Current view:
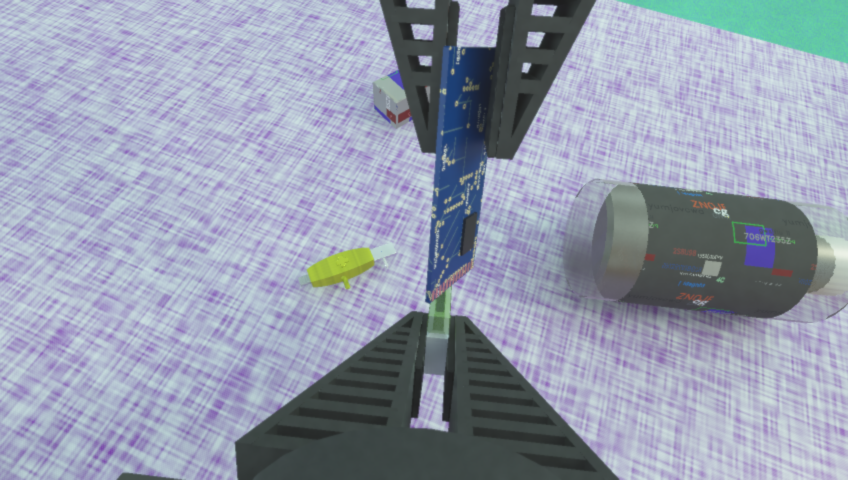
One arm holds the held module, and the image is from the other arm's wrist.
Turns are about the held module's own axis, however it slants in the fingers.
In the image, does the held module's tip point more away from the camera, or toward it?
away
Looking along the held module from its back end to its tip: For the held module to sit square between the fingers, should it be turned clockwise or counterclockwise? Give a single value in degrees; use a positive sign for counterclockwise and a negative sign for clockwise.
29
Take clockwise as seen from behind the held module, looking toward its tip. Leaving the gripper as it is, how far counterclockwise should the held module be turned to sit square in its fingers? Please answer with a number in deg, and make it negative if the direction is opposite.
29
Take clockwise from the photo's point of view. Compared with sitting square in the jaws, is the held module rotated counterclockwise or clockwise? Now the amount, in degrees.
clockwise, 29°
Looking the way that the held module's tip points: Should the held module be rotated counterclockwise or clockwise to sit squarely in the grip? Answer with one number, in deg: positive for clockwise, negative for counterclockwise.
-29
